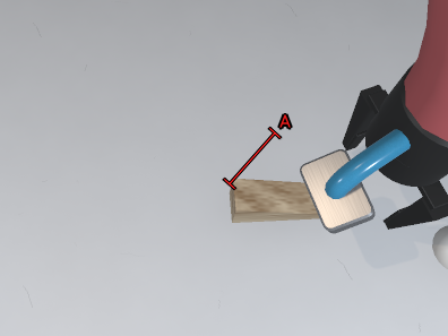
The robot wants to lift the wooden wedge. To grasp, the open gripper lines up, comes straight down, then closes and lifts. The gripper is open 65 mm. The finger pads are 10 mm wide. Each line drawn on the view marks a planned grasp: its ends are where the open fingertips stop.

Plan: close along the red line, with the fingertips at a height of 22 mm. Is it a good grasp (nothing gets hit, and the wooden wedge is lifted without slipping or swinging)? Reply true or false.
false
